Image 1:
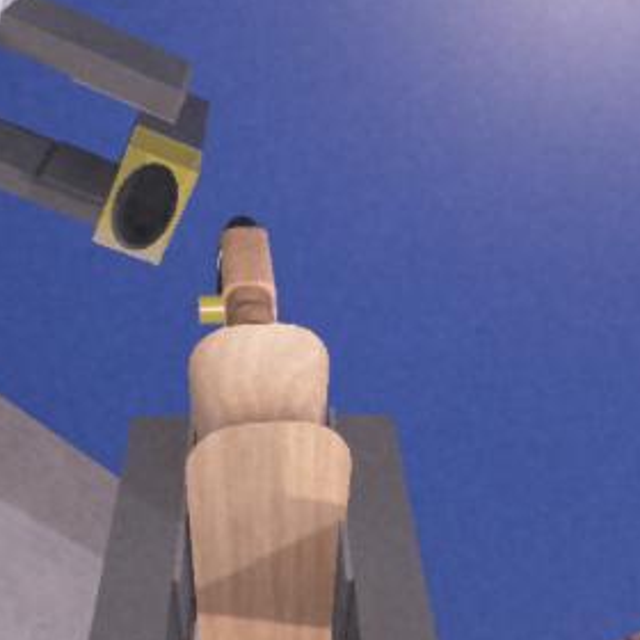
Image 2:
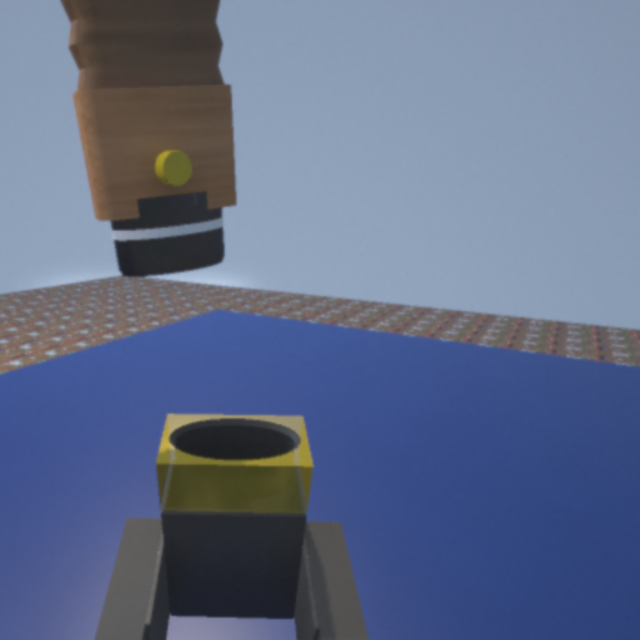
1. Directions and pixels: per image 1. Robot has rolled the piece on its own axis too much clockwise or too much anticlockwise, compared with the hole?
anticlockwise
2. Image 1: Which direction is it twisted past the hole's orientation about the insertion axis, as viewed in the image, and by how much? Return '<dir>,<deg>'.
counterclockwise,24
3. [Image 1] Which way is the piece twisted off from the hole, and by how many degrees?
Counterclockwise, 24°
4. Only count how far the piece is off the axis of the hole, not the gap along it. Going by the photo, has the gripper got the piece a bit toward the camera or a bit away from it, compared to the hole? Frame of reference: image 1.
A bit toward the camera, 7 mm.
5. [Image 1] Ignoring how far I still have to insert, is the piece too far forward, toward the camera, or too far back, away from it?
It's too far forward.
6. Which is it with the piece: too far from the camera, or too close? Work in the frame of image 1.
Too close to the camera, 7 mm.
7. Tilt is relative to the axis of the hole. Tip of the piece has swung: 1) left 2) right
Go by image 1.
1
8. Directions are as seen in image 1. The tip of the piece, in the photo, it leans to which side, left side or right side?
left
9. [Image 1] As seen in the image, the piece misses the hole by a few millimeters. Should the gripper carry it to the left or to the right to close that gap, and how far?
To the left, 23 mm
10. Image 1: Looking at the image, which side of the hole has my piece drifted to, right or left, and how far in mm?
Right, 23 mm
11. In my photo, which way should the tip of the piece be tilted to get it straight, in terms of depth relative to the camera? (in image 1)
Toward the camera
